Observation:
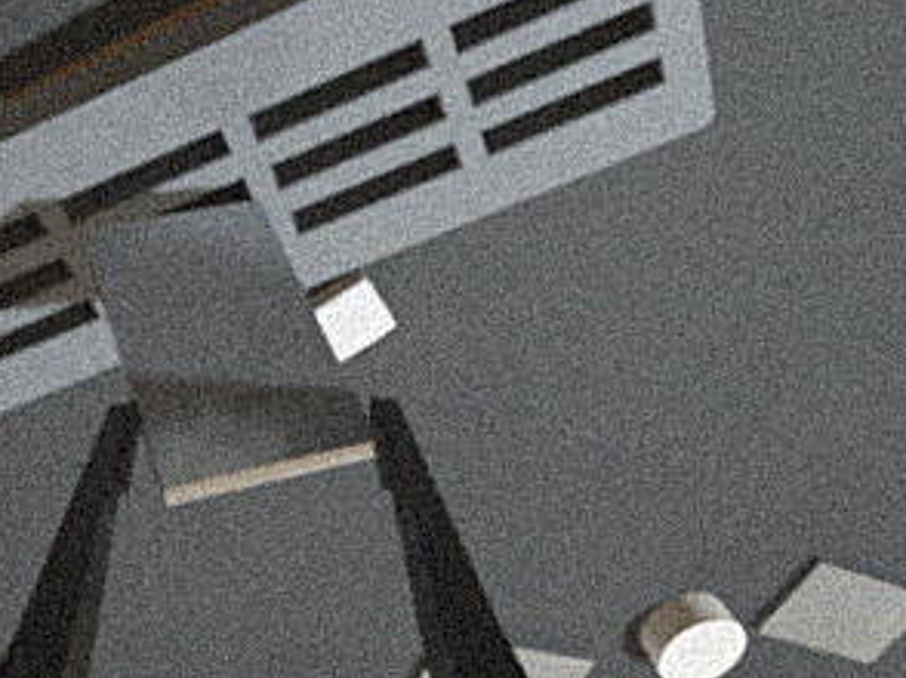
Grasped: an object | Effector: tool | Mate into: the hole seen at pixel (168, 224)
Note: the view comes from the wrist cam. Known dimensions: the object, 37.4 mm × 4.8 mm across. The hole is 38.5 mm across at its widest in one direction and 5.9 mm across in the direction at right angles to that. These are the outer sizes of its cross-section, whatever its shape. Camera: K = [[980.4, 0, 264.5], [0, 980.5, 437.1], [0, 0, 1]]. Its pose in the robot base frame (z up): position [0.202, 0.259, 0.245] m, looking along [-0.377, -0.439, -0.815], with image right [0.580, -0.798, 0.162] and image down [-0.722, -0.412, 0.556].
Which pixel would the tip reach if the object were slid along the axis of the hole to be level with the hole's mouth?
(174, 197)
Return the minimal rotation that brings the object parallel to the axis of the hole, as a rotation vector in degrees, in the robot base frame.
[-21, 3, -2]
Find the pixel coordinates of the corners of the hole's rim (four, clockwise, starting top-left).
(85, 246), (242, 178), (253, 201), (98, 268)
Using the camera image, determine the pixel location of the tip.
(173, 223)
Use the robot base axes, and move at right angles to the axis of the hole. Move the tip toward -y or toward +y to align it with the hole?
-y
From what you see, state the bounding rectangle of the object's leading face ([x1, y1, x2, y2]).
[82, 199, 259, 247]
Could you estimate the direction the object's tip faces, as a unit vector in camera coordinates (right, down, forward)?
[-0.31, -0.76, 0.58]
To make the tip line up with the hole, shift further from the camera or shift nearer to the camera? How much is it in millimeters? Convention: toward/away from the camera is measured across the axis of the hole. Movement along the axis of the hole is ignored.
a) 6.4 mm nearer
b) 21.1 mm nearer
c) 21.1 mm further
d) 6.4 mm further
d
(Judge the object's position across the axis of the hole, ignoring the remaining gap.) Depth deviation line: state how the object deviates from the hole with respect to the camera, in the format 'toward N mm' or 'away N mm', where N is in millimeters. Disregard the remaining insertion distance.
toward 6.4 mm
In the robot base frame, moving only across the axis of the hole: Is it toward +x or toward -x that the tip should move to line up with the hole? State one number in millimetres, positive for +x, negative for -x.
-6.0
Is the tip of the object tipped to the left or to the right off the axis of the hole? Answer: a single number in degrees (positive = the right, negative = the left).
-16
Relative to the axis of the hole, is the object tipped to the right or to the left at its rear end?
right
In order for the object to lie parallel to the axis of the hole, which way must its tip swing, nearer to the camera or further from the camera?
further
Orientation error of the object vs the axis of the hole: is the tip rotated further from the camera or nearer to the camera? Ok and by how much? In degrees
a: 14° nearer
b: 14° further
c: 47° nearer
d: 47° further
a
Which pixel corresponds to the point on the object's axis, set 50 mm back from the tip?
(244, 400)
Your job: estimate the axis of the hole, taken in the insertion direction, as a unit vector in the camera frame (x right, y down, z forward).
[-0.06, -0.60, 0.80]
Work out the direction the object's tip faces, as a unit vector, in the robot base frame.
[0.15, 0.30, -0.94]
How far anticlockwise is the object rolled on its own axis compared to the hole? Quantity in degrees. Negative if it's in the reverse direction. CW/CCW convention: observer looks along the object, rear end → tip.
-23
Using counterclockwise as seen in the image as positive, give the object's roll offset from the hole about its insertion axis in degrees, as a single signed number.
-23
